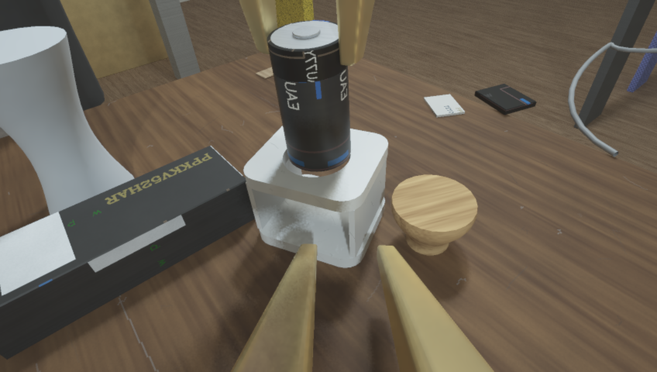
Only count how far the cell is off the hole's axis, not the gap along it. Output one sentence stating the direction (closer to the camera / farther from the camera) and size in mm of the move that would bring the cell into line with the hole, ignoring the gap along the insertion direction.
Move it 2.0 mm closer to the camera.

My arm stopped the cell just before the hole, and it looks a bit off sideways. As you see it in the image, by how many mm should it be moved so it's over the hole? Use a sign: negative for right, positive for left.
+1.7 mm

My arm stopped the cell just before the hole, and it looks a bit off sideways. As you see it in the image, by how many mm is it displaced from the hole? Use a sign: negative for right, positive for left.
-1.7 mm

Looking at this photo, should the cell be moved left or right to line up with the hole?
It should be moved left.

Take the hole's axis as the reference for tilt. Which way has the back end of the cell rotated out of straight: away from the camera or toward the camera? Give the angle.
Toward the camera, 1.9°

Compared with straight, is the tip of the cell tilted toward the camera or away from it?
The tip is tilted 1.9° away from the camera.
